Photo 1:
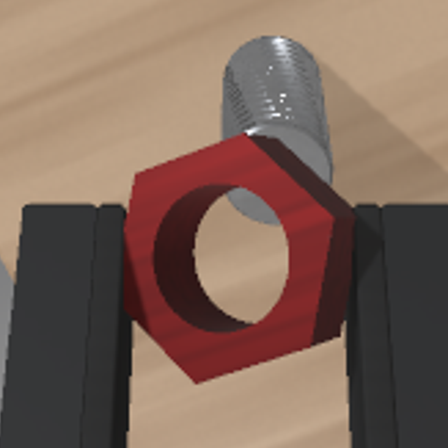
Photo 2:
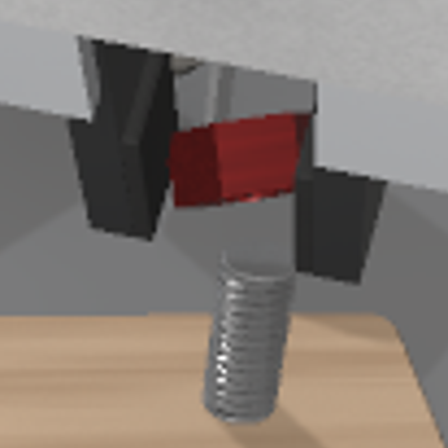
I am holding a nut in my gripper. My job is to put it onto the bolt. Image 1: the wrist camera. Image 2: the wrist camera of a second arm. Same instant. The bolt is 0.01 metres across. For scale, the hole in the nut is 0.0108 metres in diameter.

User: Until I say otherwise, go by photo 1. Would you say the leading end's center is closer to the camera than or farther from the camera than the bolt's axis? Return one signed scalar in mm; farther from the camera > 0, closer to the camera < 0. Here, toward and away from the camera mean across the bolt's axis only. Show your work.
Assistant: Photo 1: leading end at (256, 253), bolt at (277, 176)
Photo 2: leading end at (250, 198), bolt at (259, 257)
Let g be the gap along the axis, d the offset away from photo 1's camera, and s the offset to the right in photo 1
s ≈ -1.9 mm
In photo 1 it looks 6.0 mm out along the axis: 0.45 g + 0.89 d + 0.02 s = 6.0
In photo 2 it looks 6.5 mm out along the axis: 0.87 g - 0.49 d - 0.05 s = 6.5
Solving: g = 8.7 mm, d = 2.4 mm
Answer: 2.4
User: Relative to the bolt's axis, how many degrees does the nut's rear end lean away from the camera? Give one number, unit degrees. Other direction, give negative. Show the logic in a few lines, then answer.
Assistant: Leading end at (256, 253)
10 mm back along its center line: (212, 258)
If it were straight, that would be at (258, 324)
The difference has a component of 55.0 px closer to the camera
At about 12.16 px/mm, that's 55.0 / 12.16 = 4.5 mm
Its rear end leans asin(4.5 / 10) = 27° that way, so its leading end points farther from the camera
Answer: -27
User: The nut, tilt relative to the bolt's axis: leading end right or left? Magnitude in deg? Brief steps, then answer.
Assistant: Leading end at (256, 253)
10 mm back along its center line: (212, 258)
If it were straight, that would be at (258, 324)
The difference has a component of 43.5 px left
At about 13.76 px/mm, that's 43.5 / 13.76 = 3.2 mm
Its rear end leans asin(3.2 / 10) = 19° that way, so its leading end points right
Answer: Right, 19°
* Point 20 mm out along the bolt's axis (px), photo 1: (284, 304)
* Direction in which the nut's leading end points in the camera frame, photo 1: [0.34, 0.16, 0.93]
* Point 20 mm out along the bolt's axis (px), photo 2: (282, 102)
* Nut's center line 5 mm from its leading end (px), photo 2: (245, 154)
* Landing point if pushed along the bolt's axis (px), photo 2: (241, 264)
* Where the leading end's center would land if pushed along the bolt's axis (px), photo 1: (255, 201)
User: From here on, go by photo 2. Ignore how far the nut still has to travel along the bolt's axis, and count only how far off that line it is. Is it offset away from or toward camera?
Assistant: Toward
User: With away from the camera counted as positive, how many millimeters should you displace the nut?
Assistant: 2.1 mm
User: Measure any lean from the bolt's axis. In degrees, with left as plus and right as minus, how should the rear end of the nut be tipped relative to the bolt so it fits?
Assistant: -15°
